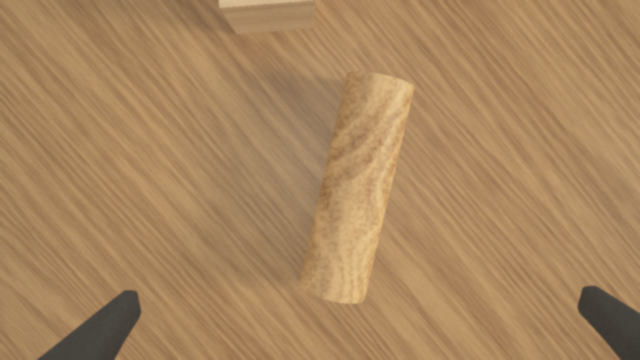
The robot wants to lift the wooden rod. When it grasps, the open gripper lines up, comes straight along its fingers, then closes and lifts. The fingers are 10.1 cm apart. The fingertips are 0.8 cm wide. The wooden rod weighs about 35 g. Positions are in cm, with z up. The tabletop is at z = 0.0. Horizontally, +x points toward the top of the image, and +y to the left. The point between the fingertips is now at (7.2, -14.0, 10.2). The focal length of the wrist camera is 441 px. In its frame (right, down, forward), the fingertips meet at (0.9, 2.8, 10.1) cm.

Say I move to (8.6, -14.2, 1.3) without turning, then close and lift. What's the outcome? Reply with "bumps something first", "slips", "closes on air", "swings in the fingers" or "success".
success
